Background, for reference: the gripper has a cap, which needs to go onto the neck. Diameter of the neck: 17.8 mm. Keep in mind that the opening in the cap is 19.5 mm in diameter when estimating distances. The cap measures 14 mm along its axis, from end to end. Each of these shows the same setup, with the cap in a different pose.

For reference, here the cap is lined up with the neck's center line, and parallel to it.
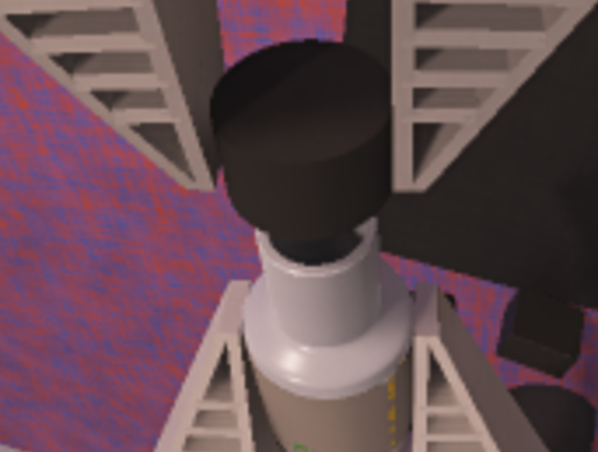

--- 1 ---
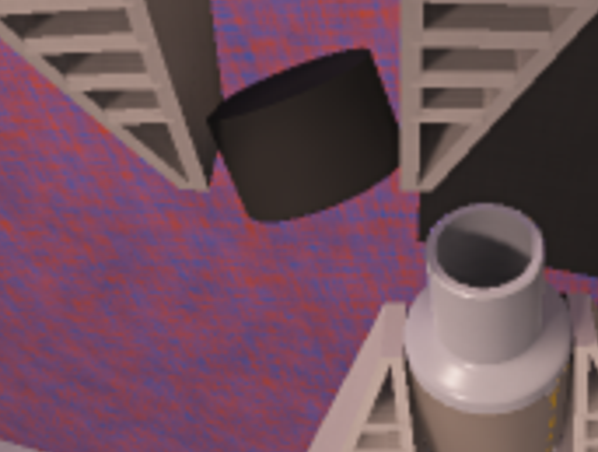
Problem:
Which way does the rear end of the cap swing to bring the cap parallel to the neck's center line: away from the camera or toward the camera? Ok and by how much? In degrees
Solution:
toward, 28 degrees
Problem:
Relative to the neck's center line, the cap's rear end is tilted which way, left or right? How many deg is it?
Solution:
left, 11 degrees
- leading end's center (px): (326, 181)
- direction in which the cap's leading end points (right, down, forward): [0.33, 0.87, 0.36]

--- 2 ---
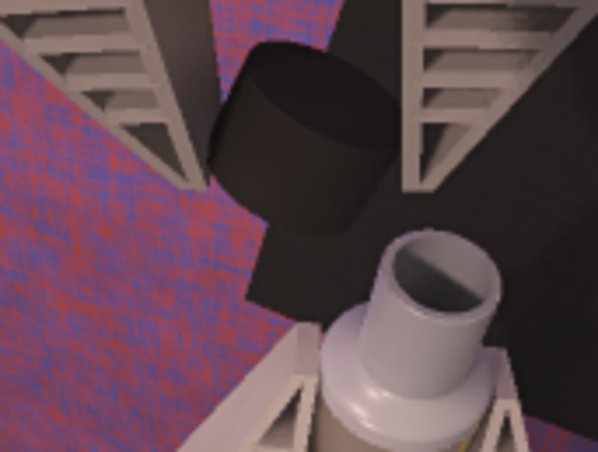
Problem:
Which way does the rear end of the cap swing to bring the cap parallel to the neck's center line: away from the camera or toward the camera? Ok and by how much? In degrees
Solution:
toward, 11 degrees
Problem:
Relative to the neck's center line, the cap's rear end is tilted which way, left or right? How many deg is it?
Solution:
right, 15 degrees
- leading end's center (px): (283, 177)
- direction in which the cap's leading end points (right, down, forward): [-0.49, 0.73, 0.48]

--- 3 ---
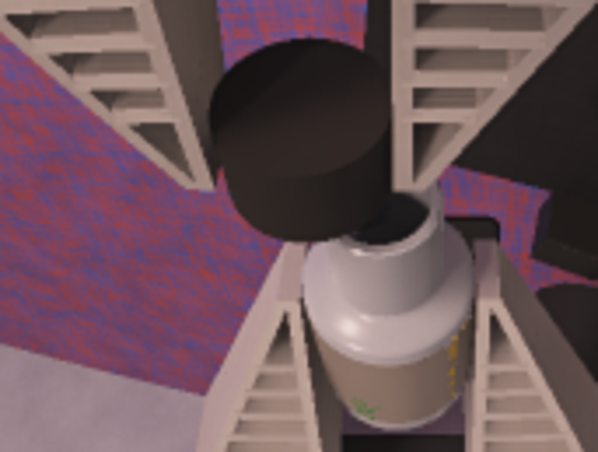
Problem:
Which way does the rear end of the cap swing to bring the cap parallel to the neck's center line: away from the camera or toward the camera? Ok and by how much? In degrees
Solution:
toward, 2 degrees
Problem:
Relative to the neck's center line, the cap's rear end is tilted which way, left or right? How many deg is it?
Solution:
right, 2 degrees
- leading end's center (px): (311, 173)
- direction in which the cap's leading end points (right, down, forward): [-0.01, 0.56, 0.83]

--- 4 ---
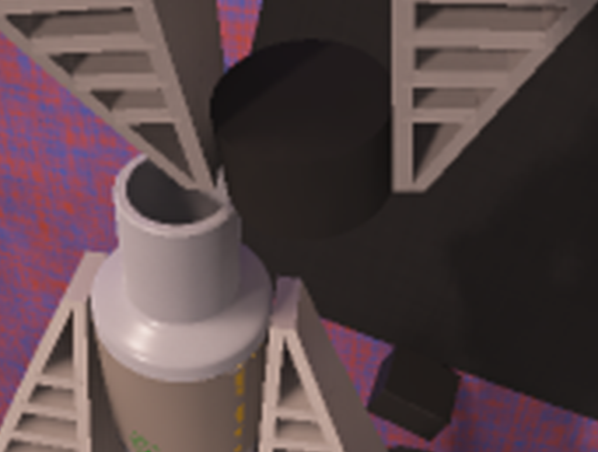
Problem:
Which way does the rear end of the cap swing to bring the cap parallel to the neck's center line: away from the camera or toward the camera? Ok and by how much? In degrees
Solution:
away, 4 degrees
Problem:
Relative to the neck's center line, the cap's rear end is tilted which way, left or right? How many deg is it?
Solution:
left, 10 degrees
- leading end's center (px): (310, 175)
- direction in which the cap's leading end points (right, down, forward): [-0.02, 0.65, 0.76]
